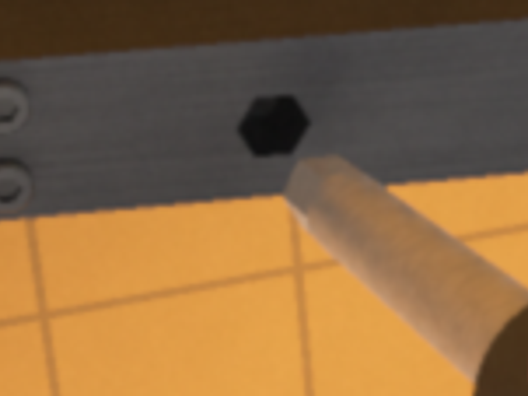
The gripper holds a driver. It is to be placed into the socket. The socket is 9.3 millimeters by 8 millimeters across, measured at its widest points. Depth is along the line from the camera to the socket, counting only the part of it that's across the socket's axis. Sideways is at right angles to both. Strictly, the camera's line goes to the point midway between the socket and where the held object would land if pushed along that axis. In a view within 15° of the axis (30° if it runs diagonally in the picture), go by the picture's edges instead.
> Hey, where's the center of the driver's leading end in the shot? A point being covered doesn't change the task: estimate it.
(319, 190)

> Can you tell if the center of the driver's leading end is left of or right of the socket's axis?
right

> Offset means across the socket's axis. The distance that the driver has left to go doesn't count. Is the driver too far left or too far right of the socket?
right

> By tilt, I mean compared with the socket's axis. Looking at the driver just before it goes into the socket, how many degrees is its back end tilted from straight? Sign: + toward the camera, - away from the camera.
+13°

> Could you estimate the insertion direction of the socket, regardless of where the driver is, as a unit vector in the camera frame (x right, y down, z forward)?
[-0.11, -0.30, 0.95]

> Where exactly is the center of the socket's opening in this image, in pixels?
(273, 126)

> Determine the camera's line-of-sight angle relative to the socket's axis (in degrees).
31°

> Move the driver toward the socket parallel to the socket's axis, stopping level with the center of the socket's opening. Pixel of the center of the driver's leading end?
(286, 134)

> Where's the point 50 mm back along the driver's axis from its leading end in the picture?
(510, 342)

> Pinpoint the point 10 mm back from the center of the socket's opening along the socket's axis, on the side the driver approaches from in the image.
(297, 166)

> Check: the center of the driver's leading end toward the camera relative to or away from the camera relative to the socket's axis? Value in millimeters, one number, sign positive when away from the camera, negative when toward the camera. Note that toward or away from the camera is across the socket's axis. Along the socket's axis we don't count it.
1.8

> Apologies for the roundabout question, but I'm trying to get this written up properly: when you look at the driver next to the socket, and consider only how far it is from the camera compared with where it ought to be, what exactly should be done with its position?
Move it closer to the camera

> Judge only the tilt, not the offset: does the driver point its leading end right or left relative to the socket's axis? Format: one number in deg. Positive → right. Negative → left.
-8

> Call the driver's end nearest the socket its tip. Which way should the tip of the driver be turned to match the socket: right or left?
Right

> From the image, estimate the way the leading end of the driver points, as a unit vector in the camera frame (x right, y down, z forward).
[-0.12, -0.04, 0.99]
